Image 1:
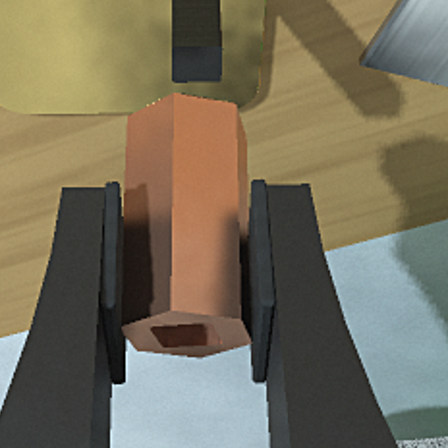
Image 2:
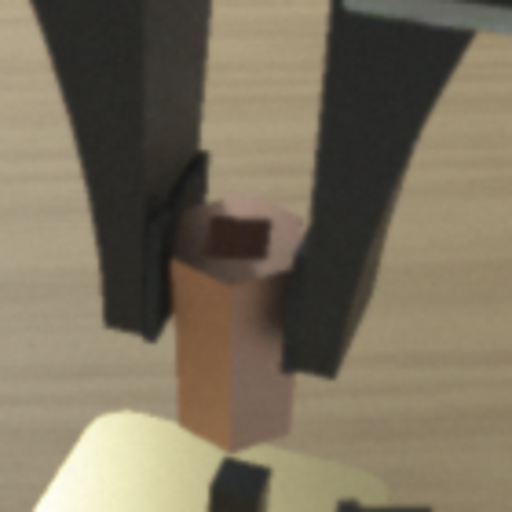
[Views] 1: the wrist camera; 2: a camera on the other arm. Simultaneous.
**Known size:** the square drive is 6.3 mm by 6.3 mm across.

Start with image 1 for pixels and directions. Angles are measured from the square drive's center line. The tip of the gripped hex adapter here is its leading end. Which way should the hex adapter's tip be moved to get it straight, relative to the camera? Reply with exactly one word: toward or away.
away
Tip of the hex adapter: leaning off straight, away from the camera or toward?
Toward
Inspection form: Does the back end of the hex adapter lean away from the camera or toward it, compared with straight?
The back end leans 10° away from the camera.
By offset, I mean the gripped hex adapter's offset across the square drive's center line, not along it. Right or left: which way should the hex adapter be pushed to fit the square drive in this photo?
It should be pushed to the right.
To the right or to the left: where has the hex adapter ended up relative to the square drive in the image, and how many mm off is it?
To the left, 1.3 mm
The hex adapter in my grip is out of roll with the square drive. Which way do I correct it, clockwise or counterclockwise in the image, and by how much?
Clockwise, by 12°.
